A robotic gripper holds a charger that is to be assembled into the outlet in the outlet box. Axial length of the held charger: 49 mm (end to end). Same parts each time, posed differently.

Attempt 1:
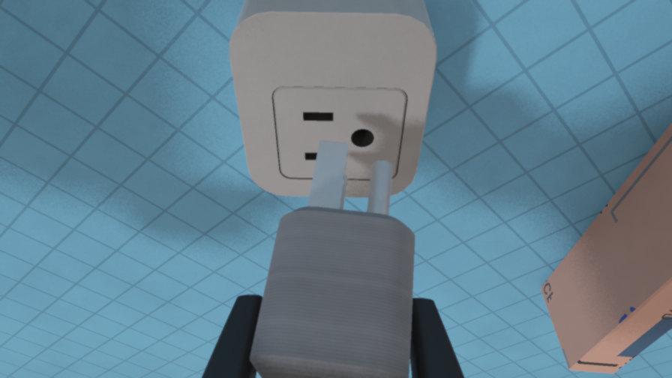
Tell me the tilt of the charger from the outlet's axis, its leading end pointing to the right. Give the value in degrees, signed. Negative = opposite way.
7
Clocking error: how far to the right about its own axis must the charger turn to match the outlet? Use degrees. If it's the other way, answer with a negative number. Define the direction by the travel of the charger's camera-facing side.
0
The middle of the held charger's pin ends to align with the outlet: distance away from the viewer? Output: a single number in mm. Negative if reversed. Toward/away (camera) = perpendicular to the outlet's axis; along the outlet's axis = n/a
2
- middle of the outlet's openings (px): (339, 137)

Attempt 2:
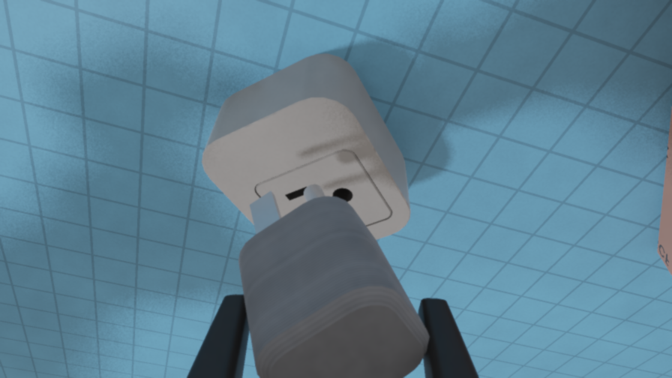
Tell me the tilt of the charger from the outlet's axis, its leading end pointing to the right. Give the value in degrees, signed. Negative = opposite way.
-17
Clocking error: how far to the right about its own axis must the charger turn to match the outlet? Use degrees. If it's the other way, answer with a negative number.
0
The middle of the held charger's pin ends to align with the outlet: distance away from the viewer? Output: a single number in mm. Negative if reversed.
11
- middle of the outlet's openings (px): (324, 202)

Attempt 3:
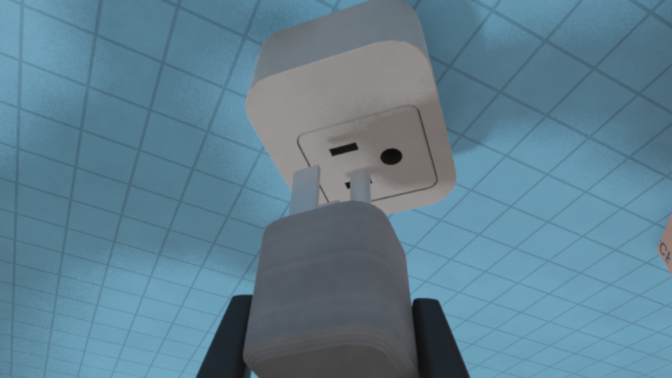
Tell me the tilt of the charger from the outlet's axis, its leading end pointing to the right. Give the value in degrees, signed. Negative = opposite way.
0
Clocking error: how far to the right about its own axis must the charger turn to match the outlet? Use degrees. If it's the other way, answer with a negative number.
3
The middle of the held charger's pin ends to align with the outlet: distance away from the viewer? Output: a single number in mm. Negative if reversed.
4
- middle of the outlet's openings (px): (369, 162)

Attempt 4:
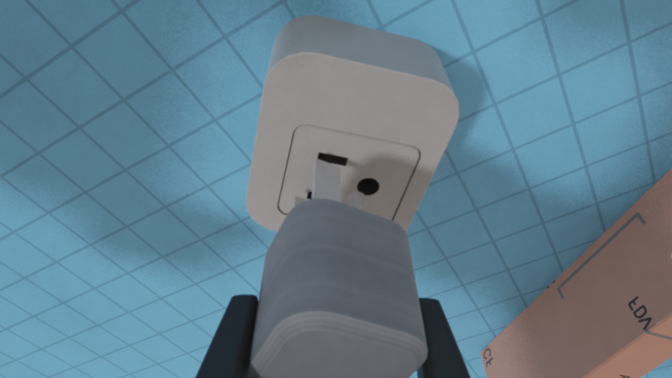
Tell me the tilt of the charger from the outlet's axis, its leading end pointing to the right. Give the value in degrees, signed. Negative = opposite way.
0
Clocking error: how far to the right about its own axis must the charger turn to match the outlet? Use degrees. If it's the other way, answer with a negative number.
-12
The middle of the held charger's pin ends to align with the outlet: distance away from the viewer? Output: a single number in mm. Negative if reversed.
1
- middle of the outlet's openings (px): (346, 182)

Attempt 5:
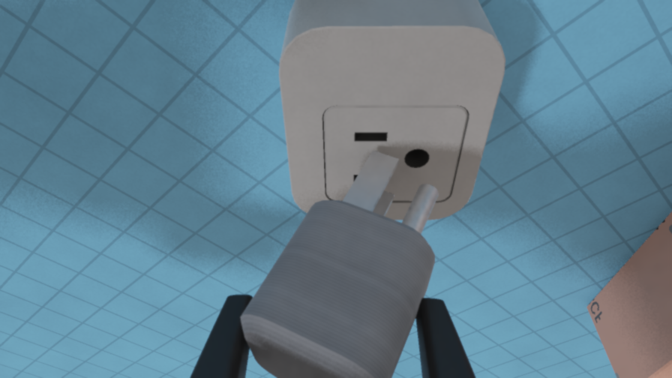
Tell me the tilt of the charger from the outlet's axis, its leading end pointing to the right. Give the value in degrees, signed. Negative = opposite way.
26
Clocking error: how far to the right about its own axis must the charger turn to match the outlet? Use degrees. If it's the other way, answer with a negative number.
-1
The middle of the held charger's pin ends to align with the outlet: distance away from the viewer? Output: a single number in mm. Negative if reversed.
-4
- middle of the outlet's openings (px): (391, 158)

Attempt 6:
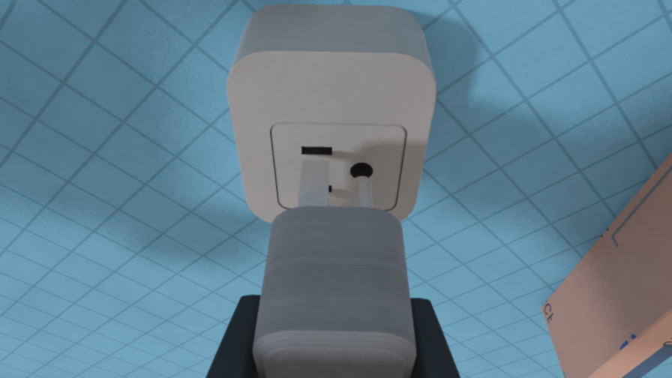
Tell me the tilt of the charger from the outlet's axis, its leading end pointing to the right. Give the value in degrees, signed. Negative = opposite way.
0
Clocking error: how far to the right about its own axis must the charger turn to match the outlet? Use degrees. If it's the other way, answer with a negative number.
0
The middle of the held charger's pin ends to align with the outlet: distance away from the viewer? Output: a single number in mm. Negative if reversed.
0
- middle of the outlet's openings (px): (337, 170)
